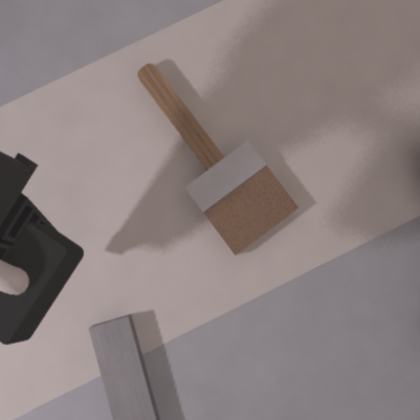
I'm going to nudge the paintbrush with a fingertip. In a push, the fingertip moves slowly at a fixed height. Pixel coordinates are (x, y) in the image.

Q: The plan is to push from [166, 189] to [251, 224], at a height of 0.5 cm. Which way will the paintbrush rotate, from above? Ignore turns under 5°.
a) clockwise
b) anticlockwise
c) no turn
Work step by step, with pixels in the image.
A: In the image, it goes mostly right.
The center of mass is at [220, 170].
The push's line passes below the center of mass.
Pushing right, below the center of mass, turns it counterclockwise.
Answer: b
